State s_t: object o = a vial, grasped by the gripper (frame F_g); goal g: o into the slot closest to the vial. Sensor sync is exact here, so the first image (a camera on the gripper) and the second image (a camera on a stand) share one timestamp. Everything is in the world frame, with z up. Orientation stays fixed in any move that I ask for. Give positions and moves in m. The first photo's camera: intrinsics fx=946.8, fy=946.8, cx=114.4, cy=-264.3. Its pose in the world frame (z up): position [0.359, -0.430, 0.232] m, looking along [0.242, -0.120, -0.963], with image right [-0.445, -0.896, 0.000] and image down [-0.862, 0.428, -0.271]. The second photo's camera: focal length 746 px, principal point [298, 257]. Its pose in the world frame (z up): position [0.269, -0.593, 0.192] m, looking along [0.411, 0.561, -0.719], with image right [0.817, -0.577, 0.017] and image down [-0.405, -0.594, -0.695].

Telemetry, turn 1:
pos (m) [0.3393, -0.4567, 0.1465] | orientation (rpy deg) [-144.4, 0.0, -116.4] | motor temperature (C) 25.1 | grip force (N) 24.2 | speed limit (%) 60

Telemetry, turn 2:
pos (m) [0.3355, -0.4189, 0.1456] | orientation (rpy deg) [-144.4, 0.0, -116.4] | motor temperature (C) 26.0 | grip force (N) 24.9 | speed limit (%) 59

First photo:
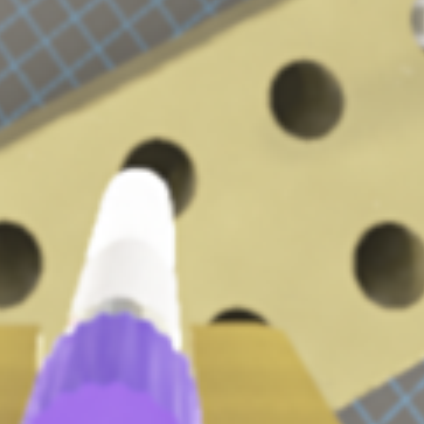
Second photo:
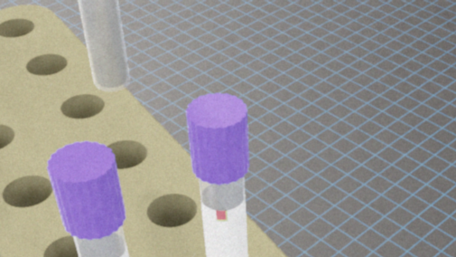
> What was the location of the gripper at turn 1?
[0.3393, -0.4567, 0.1465]
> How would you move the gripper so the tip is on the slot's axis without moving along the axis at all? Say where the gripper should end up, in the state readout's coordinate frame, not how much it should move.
[0.3337, -0.4226, 0.1456]
